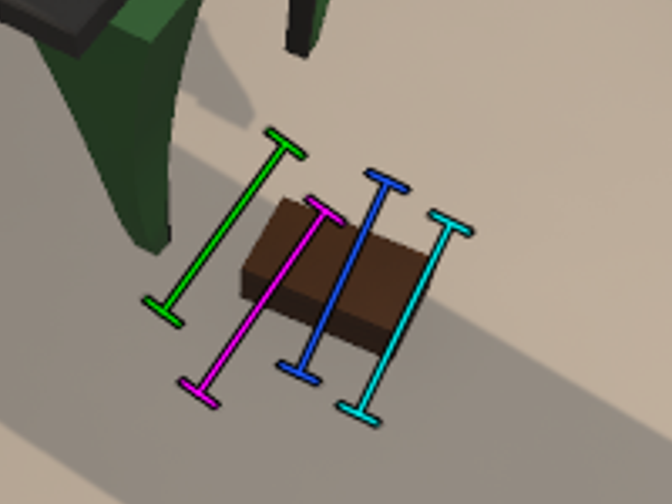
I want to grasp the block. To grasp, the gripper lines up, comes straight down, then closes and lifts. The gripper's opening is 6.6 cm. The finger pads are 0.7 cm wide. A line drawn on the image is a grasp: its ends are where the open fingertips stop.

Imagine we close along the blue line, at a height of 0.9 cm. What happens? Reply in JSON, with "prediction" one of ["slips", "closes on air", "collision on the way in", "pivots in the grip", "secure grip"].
{"prediction": "secure grip"}
